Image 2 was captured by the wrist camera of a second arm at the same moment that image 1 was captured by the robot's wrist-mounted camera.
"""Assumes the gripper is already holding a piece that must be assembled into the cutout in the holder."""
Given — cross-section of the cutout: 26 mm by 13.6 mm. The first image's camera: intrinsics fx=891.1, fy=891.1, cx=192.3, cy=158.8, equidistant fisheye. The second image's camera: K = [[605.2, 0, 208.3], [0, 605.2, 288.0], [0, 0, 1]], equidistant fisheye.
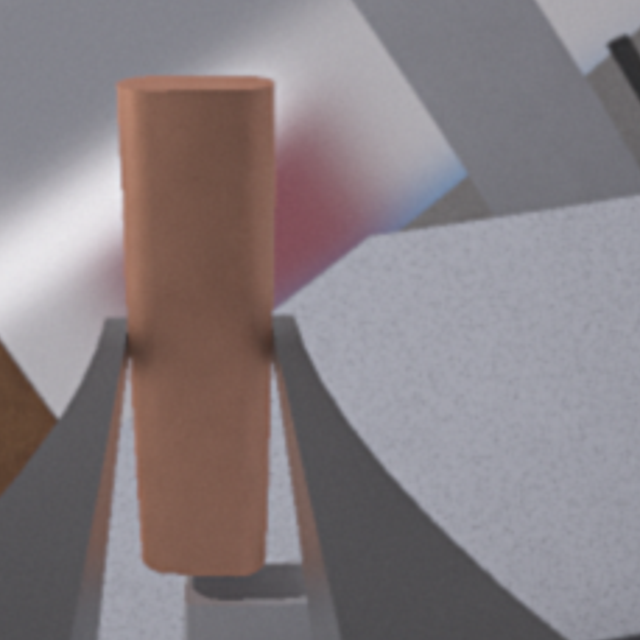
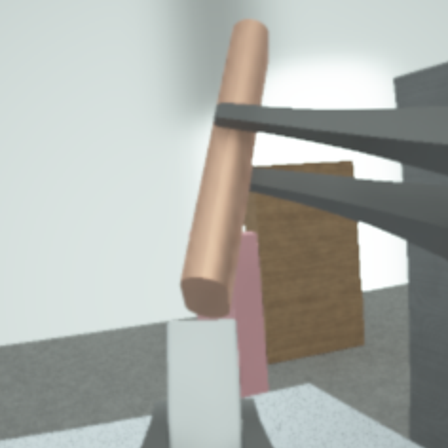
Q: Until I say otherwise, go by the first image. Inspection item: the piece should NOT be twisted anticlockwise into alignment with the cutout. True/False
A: False
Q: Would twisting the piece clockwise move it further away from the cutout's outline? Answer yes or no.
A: Yes
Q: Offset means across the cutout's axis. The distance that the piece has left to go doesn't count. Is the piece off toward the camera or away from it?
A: toward
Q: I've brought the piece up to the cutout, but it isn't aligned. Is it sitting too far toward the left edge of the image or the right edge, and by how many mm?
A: The left edge, 10.4 mm
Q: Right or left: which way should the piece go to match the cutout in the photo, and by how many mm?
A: Right, 10.4 mm
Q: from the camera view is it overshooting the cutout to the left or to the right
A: to the left
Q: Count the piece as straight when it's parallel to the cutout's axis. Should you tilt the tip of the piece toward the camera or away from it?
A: toward
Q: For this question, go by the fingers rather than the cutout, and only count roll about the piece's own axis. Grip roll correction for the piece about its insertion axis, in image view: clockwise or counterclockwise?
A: counterclockwise
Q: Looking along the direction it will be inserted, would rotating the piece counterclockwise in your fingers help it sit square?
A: Yes
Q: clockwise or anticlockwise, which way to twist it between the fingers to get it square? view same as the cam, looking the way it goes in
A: anticlockwise
